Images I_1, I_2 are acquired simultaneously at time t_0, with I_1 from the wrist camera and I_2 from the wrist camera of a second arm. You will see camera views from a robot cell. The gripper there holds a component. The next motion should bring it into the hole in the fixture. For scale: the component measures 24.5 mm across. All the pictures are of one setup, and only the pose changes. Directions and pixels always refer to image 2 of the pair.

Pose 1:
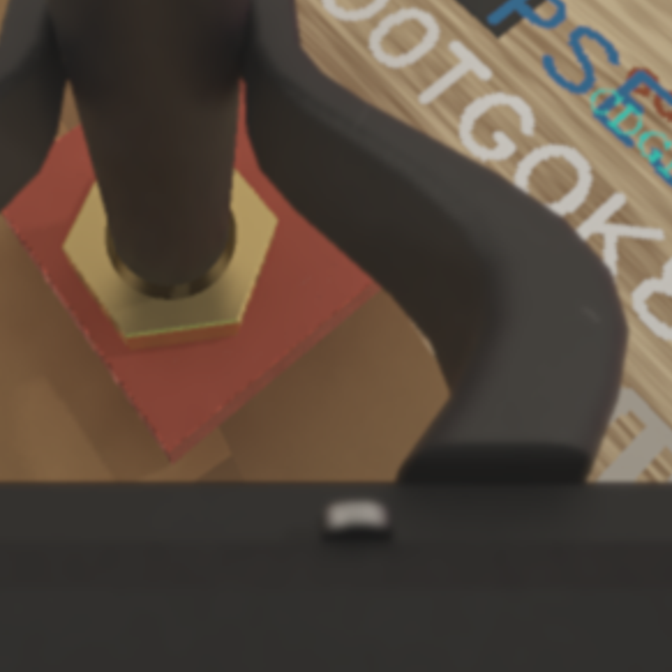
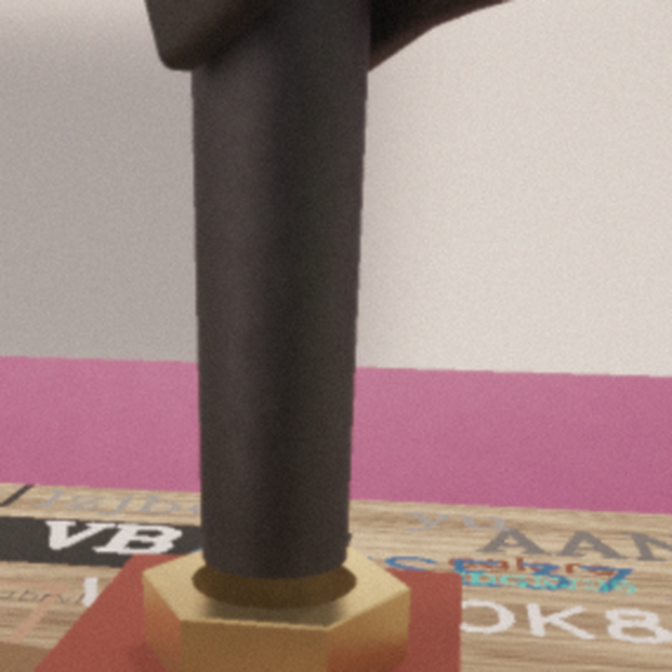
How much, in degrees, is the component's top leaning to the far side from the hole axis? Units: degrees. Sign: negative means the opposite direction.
0.0
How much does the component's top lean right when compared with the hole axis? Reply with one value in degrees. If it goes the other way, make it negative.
0.0
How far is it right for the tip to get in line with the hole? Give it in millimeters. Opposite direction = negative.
0.0
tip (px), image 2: [274, 554]

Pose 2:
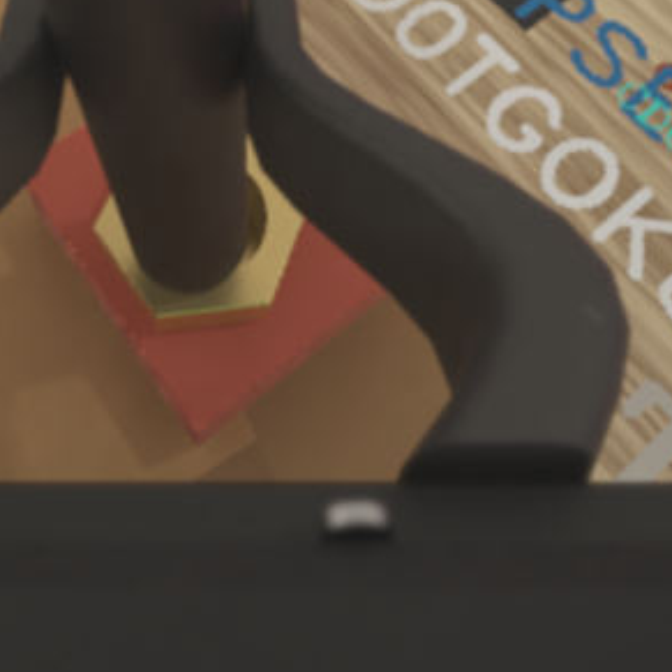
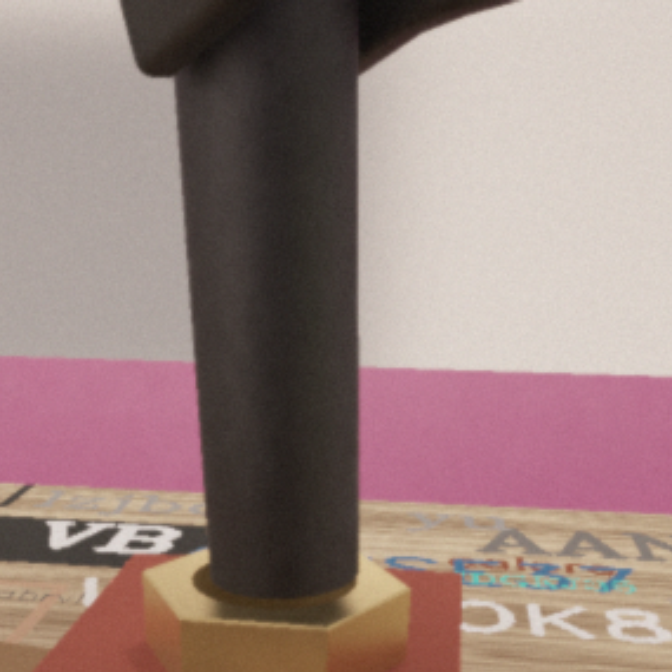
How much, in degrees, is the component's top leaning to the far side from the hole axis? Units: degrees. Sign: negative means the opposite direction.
-1.2
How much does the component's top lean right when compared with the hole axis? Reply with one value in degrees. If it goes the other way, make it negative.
-2.9
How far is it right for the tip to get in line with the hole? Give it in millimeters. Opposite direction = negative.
-1.7
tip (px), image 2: [284, 570]

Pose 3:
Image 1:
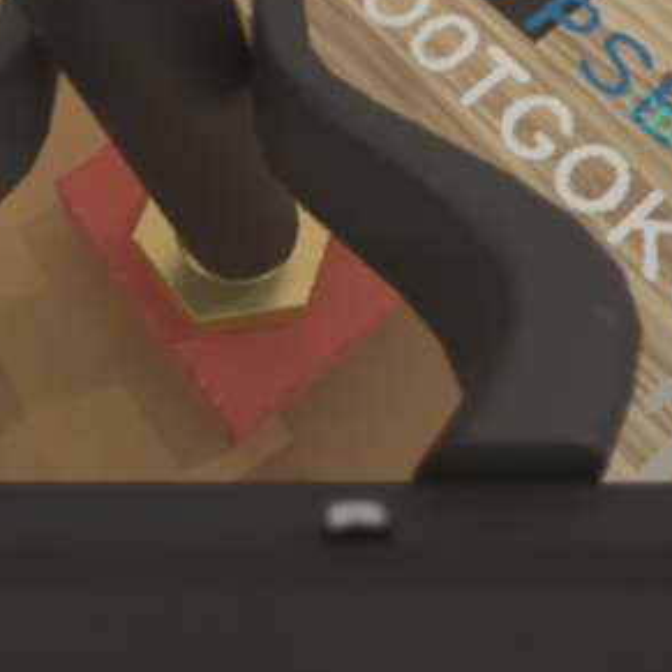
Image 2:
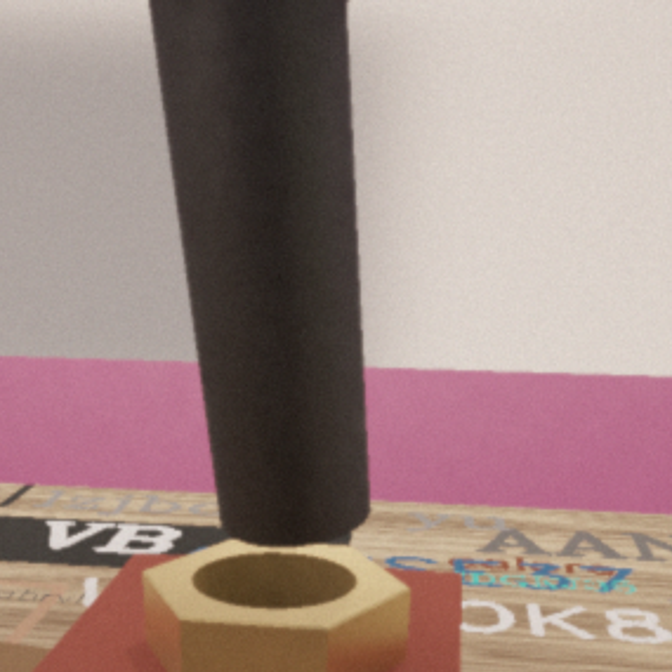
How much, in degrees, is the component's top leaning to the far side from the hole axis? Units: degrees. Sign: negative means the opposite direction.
-9.0
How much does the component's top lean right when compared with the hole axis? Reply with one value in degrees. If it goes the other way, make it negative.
-6.0
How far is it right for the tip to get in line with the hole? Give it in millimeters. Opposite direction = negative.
-3.3
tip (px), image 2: [295, 512]
